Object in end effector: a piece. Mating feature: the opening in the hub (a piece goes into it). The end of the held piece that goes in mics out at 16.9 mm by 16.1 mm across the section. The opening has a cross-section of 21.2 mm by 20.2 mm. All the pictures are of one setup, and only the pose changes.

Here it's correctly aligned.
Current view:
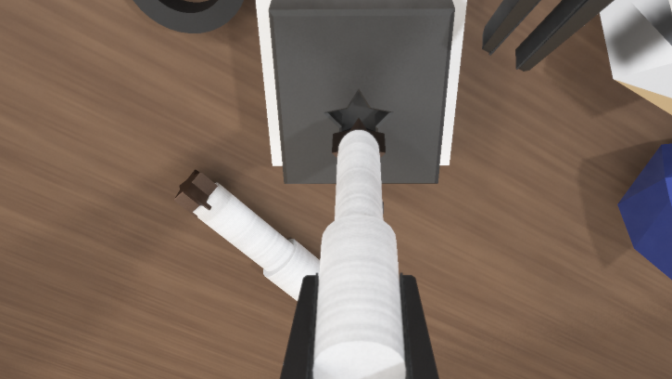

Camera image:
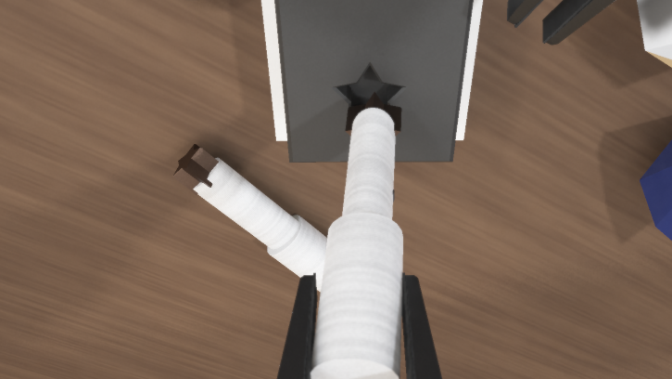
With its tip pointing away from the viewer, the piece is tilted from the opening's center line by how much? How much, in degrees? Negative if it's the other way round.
-4
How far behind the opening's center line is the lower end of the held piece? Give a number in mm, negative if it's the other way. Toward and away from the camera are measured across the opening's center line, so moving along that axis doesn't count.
3
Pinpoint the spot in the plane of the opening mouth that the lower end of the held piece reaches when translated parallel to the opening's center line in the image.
(374,106)

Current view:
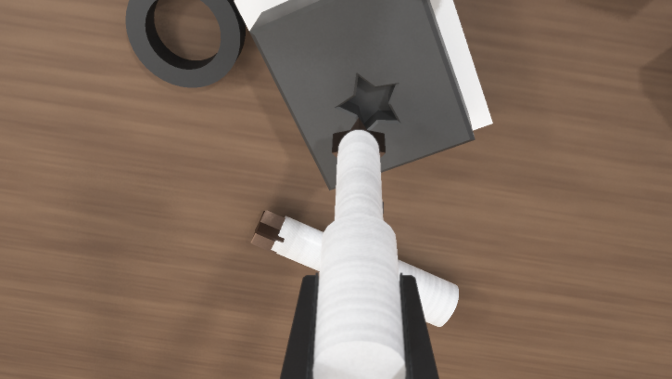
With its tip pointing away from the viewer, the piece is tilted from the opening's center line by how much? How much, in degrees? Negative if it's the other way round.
-5
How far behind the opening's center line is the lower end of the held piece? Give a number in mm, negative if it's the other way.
5
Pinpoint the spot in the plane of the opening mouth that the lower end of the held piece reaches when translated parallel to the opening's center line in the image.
(360,119)

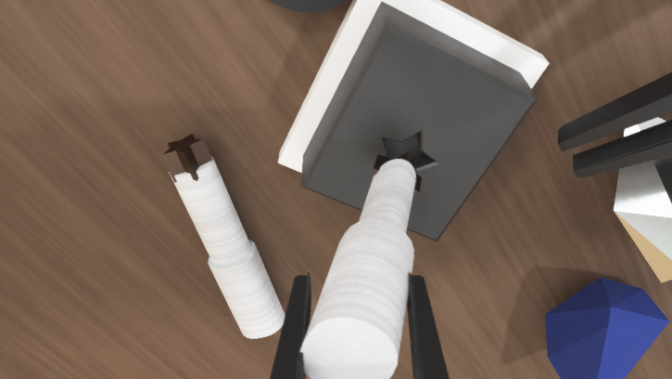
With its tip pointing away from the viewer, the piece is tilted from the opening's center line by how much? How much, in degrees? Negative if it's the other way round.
8
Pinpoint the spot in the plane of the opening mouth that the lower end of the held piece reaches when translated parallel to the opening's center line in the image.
(394,160)

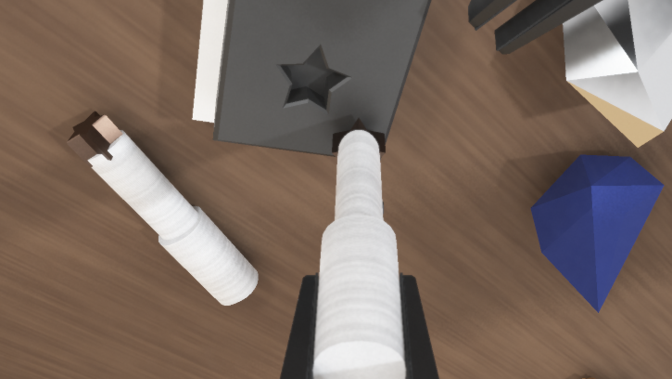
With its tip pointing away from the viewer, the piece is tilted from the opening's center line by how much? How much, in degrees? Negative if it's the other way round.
3
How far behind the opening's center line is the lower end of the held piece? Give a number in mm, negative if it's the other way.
22
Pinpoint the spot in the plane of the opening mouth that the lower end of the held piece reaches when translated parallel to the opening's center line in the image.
(357,135)

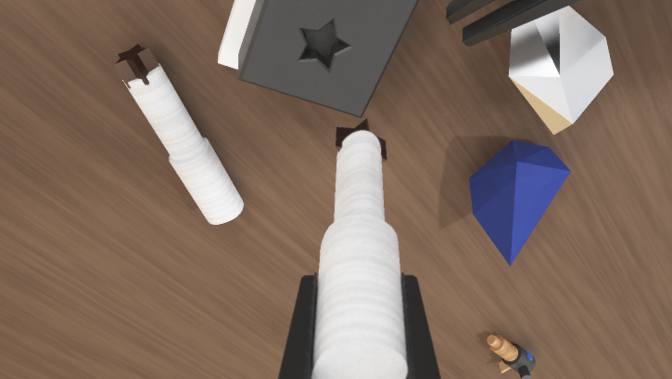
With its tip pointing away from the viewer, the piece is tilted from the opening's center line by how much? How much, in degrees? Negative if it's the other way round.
4
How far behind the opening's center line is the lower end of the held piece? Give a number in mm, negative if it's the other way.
1
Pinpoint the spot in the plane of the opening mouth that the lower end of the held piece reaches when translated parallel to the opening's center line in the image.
(337,46)

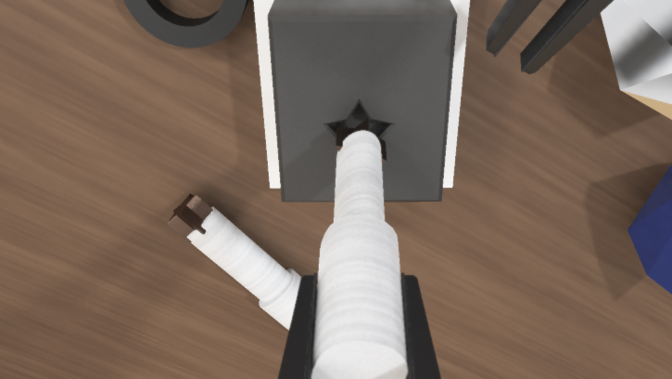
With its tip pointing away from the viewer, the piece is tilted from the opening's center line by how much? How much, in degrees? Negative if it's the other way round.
-6
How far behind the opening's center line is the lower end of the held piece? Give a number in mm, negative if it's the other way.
1
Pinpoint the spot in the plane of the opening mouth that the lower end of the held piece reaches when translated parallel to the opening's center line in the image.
(358,136)

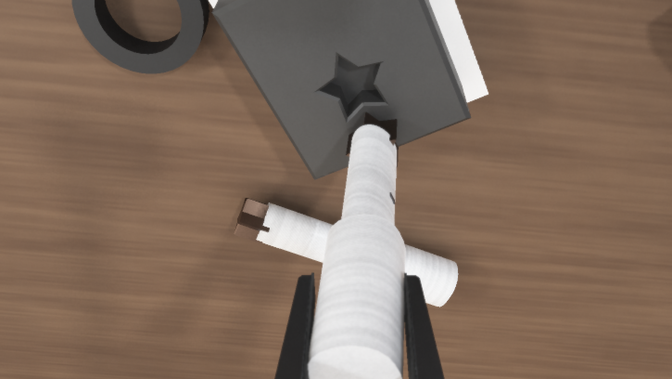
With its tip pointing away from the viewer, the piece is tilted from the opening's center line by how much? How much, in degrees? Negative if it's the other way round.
-2
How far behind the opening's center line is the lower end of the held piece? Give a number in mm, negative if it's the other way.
16
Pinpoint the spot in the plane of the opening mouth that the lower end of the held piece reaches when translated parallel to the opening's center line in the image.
(375,131)
